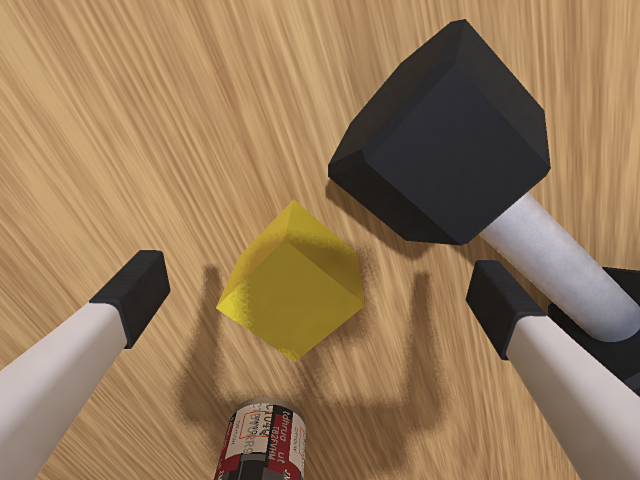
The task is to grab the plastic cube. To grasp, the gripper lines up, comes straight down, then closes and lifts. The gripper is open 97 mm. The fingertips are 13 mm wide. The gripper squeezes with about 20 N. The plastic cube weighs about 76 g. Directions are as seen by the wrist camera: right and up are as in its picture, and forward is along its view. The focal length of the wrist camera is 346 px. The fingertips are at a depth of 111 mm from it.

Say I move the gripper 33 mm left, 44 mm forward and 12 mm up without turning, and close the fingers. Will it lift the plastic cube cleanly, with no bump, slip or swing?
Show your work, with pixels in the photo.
Open fingertips: (137, 235) and (353, 241)
Their height above the table: 21 mm
Way in: clear.
The fingers overlap it by 23 mm from their tips.
They meet a corner or a slope.
That's too steep for friction to hold.
Answer: No

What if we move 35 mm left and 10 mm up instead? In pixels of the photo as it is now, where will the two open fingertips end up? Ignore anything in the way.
(59, 240) and (361, 249)

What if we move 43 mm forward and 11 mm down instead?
(210, 287) and (429, 294)

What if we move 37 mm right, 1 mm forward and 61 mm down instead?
(281, 459) and (581, 468)

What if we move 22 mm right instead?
(237, 271) and (539, 280)
